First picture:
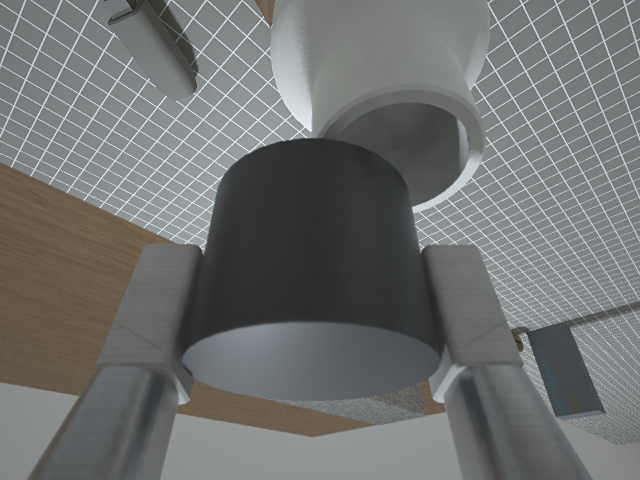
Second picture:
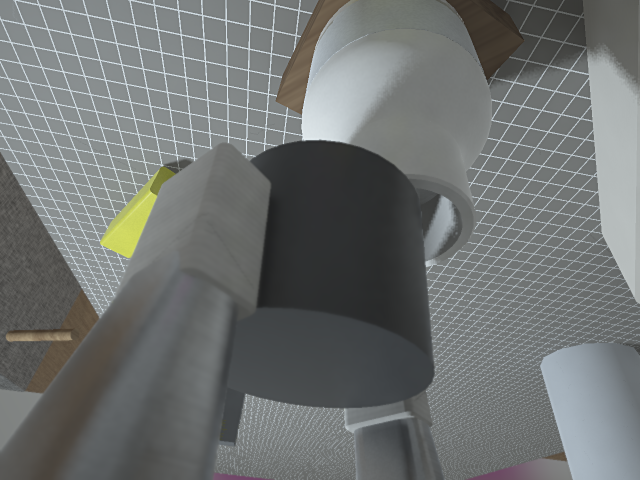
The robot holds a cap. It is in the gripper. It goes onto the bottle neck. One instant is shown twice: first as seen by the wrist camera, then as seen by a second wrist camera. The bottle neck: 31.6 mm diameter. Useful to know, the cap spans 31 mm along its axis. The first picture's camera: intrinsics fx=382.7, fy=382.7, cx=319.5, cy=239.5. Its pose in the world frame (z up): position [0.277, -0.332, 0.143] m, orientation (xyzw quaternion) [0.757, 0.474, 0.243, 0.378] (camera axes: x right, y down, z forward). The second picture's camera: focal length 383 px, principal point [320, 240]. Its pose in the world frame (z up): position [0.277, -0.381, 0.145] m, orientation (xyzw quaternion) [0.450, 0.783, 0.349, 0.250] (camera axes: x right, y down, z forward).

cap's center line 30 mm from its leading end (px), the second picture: [304, 363]
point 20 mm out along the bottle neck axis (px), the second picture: [405, 312]
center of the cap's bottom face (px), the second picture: [324, 217]
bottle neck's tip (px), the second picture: [400, 231]
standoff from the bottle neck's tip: 3.8 mm
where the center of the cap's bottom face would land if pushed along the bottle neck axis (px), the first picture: [313, 198]
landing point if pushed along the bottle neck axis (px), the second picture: [325, 203]
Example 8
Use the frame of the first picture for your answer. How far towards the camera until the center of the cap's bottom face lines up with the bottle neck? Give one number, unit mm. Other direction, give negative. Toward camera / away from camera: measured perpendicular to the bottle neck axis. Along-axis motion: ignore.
6.9
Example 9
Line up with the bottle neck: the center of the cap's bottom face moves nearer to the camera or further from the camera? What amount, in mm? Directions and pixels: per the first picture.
nearer, 6.9 mm
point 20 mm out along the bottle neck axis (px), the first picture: [413, 253]
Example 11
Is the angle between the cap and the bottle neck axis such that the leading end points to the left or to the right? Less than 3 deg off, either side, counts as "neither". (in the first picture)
neither
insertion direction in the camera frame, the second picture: [0.08, -0.77, 0.63]
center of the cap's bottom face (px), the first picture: [313, 212]
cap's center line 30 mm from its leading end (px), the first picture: [311, 364]
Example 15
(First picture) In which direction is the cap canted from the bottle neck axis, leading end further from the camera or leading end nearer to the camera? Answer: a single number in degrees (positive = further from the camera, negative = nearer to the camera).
-1
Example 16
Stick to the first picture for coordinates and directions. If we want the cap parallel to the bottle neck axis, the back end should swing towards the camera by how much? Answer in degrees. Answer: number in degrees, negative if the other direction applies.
1
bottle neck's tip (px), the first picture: [396, 164]
